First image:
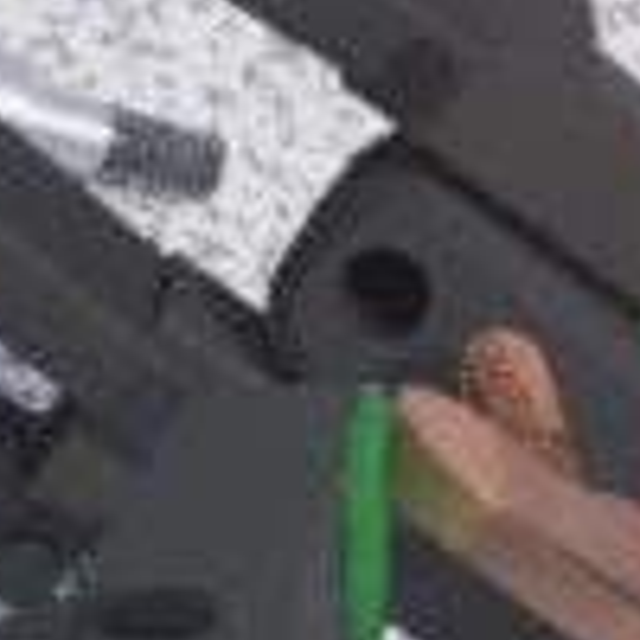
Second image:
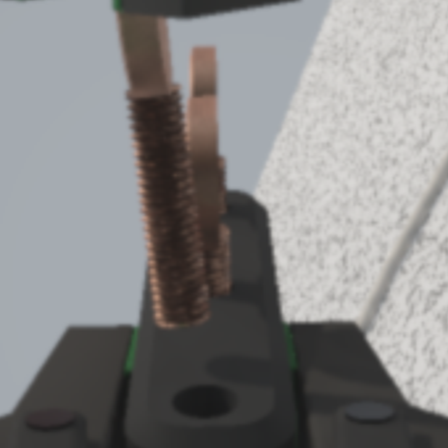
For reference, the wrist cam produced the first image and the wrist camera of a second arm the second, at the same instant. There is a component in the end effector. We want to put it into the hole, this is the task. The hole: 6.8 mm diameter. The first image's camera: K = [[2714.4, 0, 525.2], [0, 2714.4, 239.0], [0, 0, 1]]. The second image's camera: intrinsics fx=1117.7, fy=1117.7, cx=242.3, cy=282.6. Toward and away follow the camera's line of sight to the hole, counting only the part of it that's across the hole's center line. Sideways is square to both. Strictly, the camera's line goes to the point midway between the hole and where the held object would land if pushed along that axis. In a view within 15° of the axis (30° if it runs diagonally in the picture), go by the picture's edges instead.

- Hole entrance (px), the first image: [381, 295]
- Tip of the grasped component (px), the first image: [499, 371]
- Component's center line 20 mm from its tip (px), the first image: [524, 466]
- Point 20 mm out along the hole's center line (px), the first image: [341, 378]
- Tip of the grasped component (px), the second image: [183, 319]
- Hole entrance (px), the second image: [205, 401]
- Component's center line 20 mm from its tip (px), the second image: [158, 132]
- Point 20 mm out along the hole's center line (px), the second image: [200, 213]
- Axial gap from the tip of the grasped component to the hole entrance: 5 mm
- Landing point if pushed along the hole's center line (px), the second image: [184, 359]
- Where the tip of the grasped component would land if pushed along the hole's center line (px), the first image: [505, 352]
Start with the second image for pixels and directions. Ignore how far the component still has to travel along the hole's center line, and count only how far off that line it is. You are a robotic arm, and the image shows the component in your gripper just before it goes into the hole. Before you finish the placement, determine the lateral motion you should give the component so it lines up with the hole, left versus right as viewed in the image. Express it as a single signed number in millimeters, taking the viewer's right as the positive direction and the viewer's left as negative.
+2 mm
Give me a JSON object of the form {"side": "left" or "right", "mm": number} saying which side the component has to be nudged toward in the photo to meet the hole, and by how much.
{"side": "right", "mm": 2}
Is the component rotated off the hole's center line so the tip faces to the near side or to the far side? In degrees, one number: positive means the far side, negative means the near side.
-7
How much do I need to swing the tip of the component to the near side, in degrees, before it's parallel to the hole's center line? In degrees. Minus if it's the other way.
-7
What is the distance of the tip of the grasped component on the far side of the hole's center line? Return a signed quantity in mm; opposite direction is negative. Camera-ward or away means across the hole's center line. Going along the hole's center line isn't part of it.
+9
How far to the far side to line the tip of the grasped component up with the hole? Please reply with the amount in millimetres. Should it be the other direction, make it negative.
-9
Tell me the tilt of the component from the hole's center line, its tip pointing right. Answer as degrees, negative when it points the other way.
+5
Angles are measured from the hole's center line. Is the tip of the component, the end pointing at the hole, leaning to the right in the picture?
Yes
